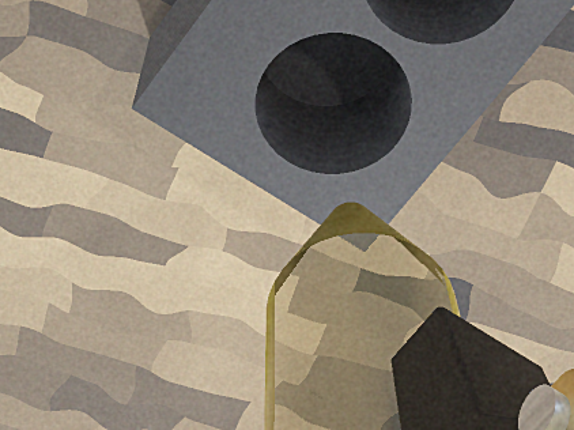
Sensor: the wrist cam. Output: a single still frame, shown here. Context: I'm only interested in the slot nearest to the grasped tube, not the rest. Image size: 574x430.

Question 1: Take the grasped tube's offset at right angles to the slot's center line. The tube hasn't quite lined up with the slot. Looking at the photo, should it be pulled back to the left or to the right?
It should be pulled back to the left.

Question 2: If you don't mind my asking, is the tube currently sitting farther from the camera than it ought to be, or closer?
farther

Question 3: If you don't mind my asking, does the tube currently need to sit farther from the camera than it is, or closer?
closer
